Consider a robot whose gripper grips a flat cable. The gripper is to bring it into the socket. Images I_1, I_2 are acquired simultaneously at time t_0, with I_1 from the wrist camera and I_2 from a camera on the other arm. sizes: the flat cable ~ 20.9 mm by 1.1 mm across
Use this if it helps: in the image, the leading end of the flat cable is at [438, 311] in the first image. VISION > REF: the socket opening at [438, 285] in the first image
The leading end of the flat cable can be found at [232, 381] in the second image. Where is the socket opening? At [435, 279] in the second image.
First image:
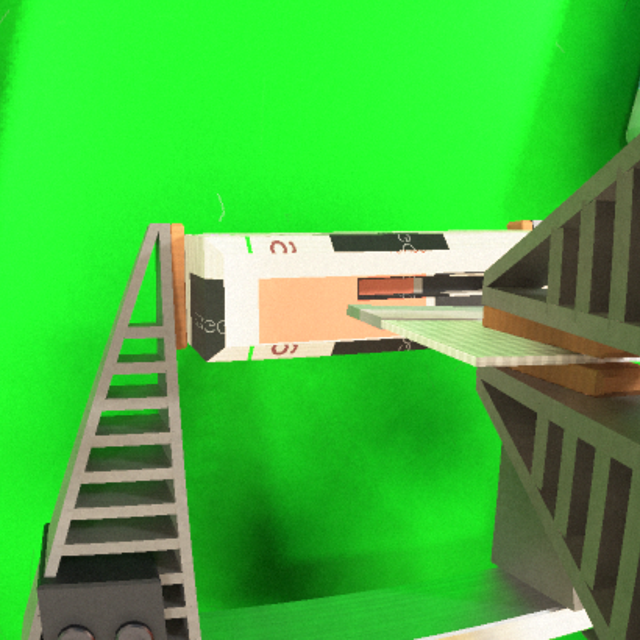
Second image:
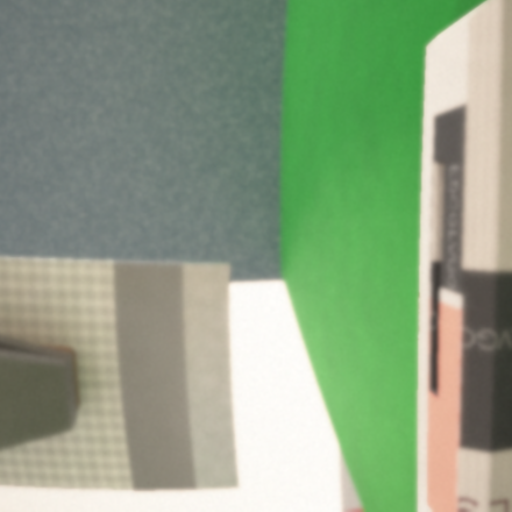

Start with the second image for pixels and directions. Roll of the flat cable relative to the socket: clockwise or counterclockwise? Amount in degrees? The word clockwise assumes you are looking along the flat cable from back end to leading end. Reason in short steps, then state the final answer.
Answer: Across its leading end, its midline runs from [229, 263] to [239, 485]
Matched to the socket, that would run from [229, 262] to [240, 488]
So it's rolled about 4° clockwise
Answer: clockwise, 4°
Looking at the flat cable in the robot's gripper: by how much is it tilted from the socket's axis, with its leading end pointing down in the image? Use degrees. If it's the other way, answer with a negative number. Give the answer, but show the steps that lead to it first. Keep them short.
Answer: Leading end at [232, 381]
10 mm back along its center line: [120, 382]
If it were straight, that would be at [120, 381]
The difference has a component of 0.8 px down in the image
At about 11.56 px/mm, that's 0.8 / 11.56 = 0.1 mm
Its back end leans asin(0.1 / 10) = 1° that way, so its leading end points up in the image
Answer: -1
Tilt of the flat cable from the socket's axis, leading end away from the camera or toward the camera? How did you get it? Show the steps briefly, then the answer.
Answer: Leading end at [232, 381]
10 mm back along its center line: [120, 382]
If it were straight, that would be at [120, 381]
The difference has a component of 0.6 px toward the camera
At about 2.01 px/mm, that's 0.6 / 2.01 = 0.3 mm
Its back end leans asin(0.3 / 10) = 2° that way, so its leading end points away from the camera
Answer: away
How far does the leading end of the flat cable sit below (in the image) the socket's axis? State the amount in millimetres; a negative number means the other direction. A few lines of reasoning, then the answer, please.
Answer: Leading end at [232, 381], socket at [435, 279]
Gap along the axis ≈ 19.1 mm
Pushed straight in, it lands at [437, 372]
Its miss has a component of 92.9 px down in the image
Scale that way ≈ 10.52 px/mm
Offset = 92.9 / 10.52 = 8.8 mm
Answer: 8.8
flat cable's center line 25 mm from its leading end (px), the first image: [568, 350]
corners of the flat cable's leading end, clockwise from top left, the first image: [347, 304], [522, 307], [521, 317], [346, 315]
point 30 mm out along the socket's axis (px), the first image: [563, 306]
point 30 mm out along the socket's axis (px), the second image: [108, 278]
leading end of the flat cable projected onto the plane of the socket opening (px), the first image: [376, 296]
